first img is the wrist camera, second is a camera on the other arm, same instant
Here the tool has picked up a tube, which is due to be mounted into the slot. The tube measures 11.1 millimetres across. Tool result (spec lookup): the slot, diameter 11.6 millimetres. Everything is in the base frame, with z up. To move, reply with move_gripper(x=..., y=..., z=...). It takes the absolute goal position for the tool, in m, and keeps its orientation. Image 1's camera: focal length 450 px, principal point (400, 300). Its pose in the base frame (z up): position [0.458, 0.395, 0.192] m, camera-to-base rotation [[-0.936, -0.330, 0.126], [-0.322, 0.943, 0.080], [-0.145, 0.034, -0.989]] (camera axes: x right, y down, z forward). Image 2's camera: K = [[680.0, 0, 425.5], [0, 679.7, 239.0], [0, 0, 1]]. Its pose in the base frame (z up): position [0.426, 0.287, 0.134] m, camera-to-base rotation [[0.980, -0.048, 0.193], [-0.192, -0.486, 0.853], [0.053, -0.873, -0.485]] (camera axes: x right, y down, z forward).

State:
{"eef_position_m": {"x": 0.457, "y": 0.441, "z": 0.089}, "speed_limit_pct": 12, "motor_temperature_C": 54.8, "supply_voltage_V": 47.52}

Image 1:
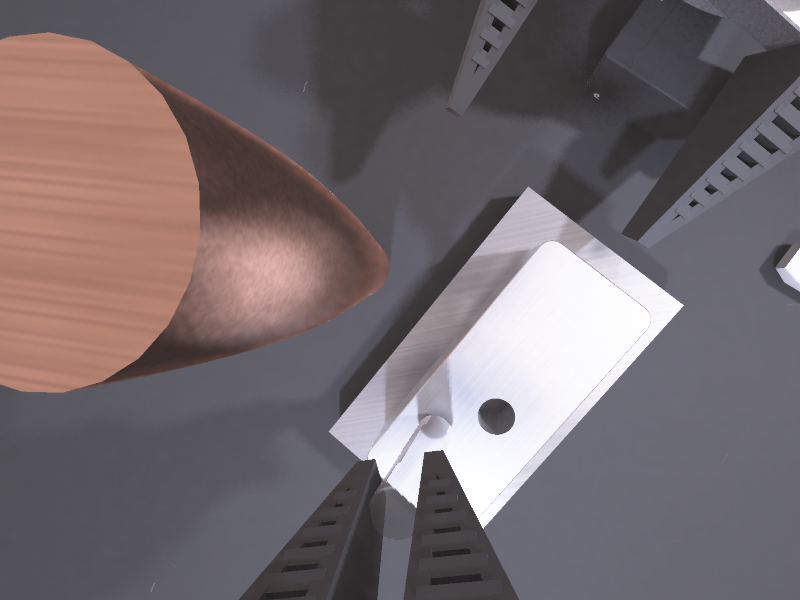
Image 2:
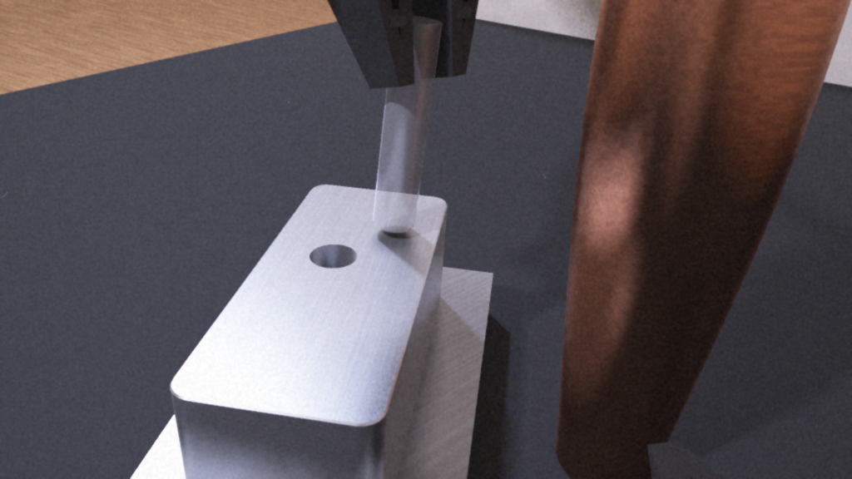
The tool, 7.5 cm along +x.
move_gripper(x=0.532, y=0.441, z=0.089)

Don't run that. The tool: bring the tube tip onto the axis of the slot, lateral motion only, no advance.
move_gripper(x=0.441, y=0.430, z=0.089)
